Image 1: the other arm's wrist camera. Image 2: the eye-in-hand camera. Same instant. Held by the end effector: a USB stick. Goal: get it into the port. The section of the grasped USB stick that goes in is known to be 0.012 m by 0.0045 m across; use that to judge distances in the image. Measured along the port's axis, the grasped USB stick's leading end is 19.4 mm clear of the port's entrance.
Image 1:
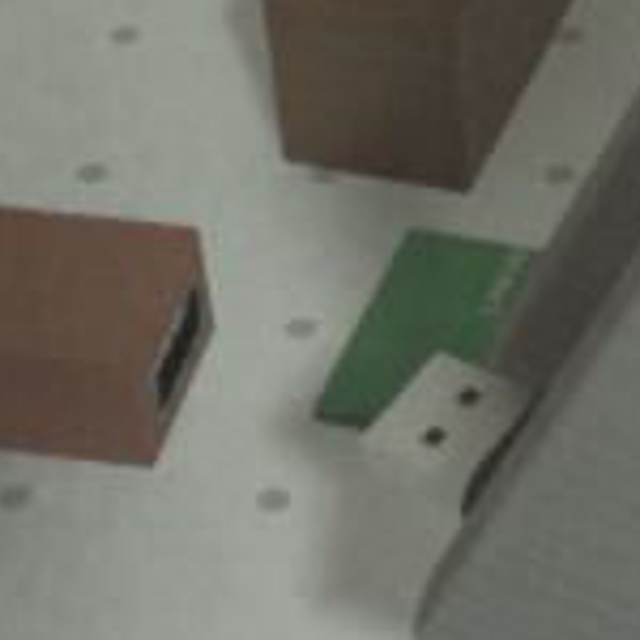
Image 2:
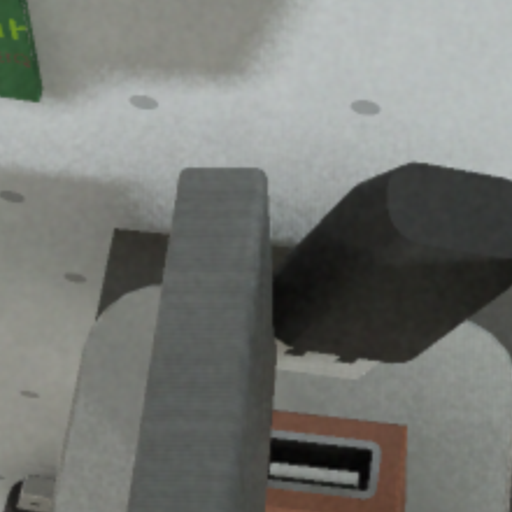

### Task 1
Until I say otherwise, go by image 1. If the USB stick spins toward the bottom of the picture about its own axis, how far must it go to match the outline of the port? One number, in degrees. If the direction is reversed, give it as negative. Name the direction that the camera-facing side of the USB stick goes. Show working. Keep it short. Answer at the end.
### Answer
Across its tip, its midline runs from [362, 455] to [441, 367]
Matched to the port, that would run from [361, 450] to [442, 372]
So it's rolled about 7° toward the bottom of the picture
Final answer: -7
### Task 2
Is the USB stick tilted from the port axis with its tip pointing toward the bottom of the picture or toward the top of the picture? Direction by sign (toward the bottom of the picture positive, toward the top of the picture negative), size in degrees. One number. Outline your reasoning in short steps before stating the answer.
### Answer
Tip at [402, 410]
10 mm back along its center line: [494, 452]
If it were straight, that would be at [513, 423]
The difference has a component of 30.4 px toward the bottom of the picture
At about 11.6 px/mm, that's 30.4 / 11.6 = 2.6 mm
Its tail end leans asin(2.6 / 10) = 15° that way, so its tip points toward the top of the picture
Final answer: -15
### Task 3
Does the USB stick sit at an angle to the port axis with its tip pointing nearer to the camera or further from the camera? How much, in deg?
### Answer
17° further
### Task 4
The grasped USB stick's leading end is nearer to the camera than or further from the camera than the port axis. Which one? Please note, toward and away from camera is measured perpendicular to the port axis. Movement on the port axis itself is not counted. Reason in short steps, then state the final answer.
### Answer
Image 1: tip at [402, 410], port at [178, 347]
Image 2: tip at [301, 351], port at [314, 463]
Let g be the gap along the axis, d the offset away from image 1's camera, and s the offset downward in image 1
s ≈ 3.2 mm
In image 1 it looks 19.8 mm out along the axis: 0.95 g + 0.3 d = 19.8
In image 2 it looks 11.2 mm out along the axis: 0.3 g + 0.8 d + 0.51 s = 11.2
Solving: g = 19.4 mm, d = 4.7 mm
Final answer: Further
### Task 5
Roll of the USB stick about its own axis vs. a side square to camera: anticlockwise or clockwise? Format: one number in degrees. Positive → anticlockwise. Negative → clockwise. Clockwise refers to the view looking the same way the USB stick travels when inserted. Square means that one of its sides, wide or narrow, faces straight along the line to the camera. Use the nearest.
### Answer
-34
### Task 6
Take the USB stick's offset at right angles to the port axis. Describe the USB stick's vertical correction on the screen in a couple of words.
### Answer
Move it up
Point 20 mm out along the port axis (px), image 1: [400, 373]
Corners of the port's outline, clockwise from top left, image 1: [194, 281], [201, 323], [161, 414], [153, 372]
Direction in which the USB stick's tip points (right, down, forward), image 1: [-0.83, -0.42, 0.36]
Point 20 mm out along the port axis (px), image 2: [306, 402]
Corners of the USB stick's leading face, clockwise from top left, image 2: [245, 321], [358, 338], [357, 380], [243, 365]
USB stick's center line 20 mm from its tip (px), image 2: [376, 286]
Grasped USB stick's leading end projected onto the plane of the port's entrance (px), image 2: [310, 414]
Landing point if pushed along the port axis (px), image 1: [190, 386]
